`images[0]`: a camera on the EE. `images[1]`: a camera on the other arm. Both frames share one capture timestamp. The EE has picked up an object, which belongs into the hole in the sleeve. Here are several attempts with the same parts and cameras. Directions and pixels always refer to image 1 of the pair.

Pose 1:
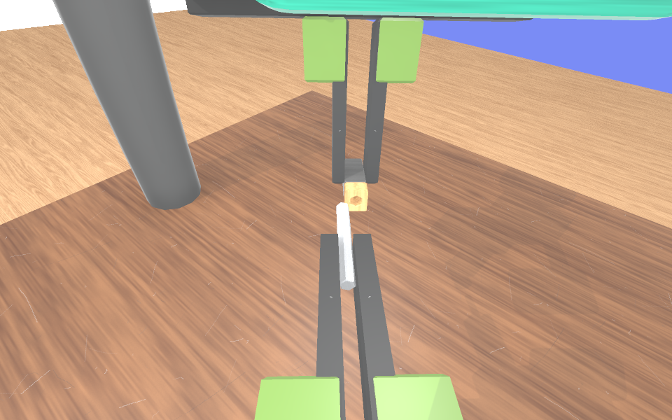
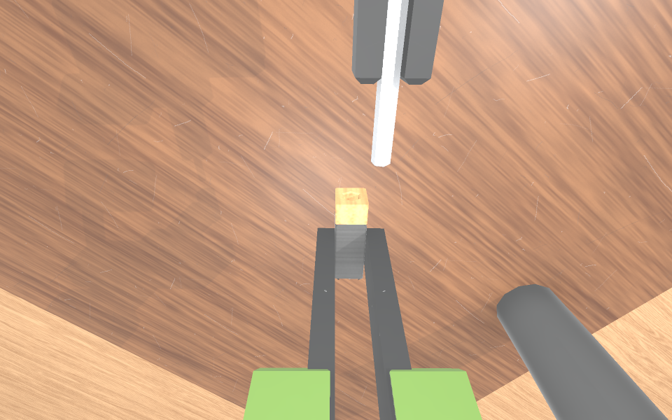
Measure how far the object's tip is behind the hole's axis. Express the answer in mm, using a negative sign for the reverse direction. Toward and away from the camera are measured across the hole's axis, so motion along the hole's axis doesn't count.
-8.5
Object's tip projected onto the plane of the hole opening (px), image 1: (341, 187)

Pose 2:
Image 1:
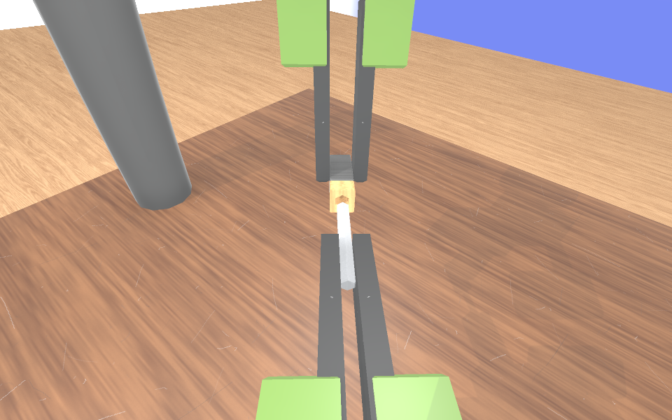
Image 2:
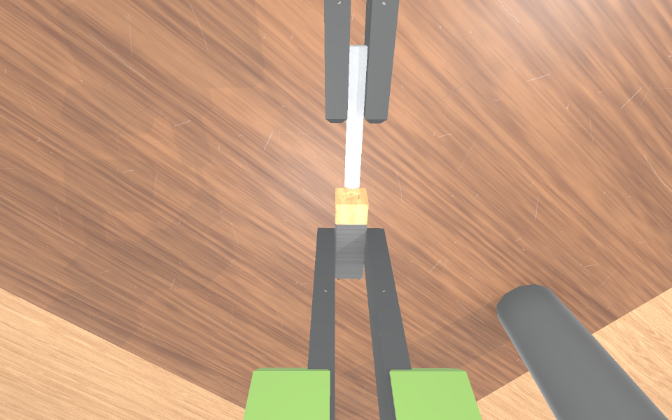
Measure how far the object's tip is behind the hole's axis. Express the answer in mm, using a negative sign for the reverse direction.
-0.1
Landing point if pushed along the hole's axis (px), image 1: (342, 201)

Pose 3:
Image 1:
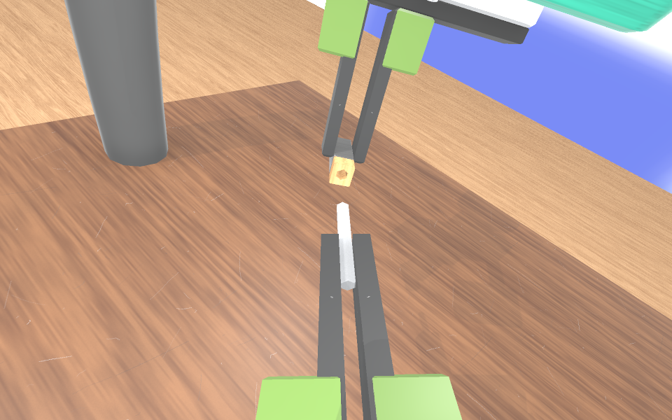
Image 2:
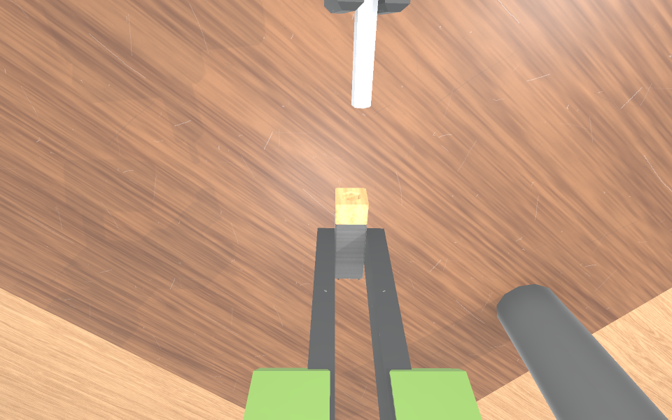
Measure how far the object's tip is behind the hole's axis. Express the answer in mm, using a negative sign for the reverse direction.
-2.2
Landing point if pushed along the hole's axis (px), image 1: (340, 171)

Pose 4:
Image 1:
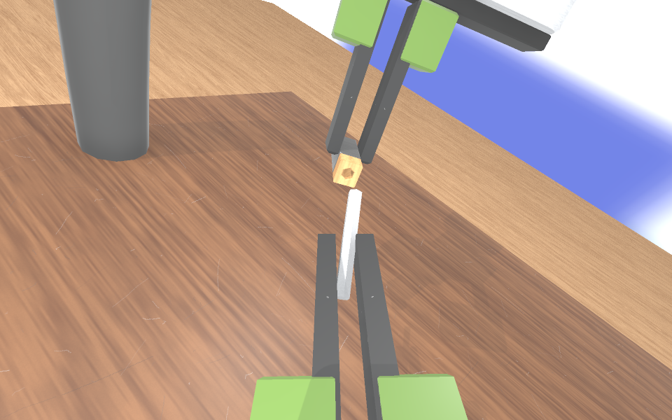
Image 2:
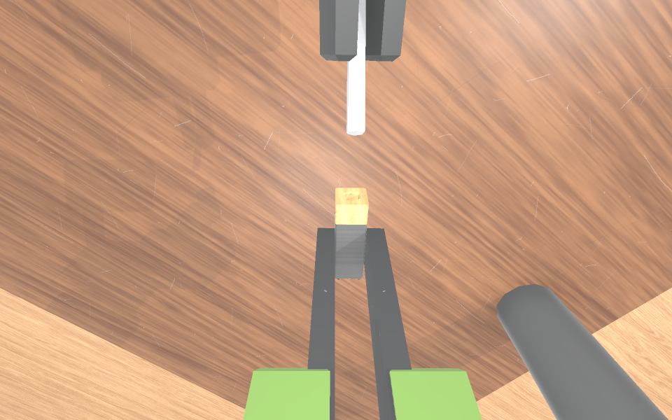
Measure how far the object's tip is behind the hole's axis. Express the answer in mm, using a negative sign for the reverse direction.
-3.5
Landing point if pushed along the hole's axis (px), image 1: (350, 166)

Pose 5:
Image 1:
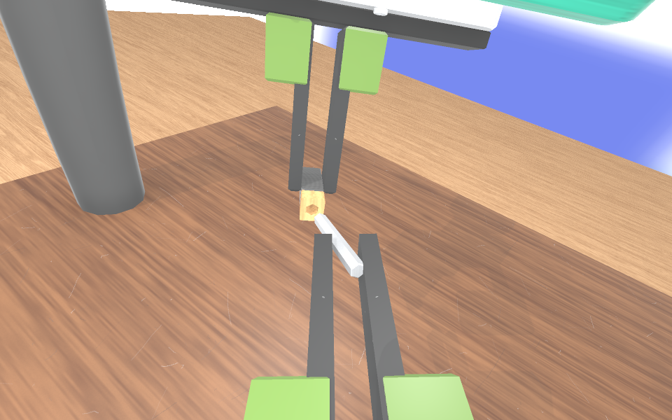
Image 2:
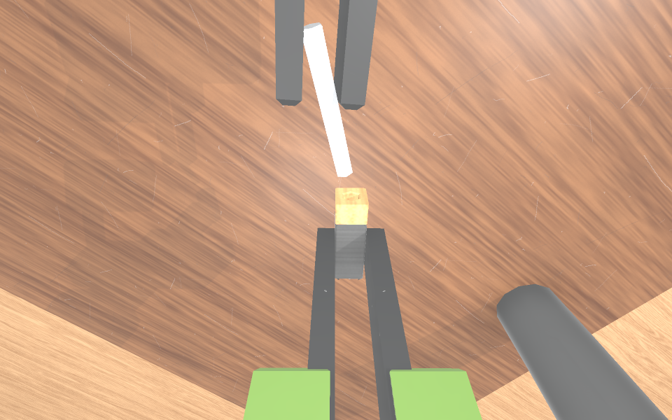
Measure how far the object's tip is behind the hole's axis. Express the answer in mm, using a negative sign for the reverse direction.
-1.8
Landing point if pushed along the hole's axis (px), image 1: (318, 206)
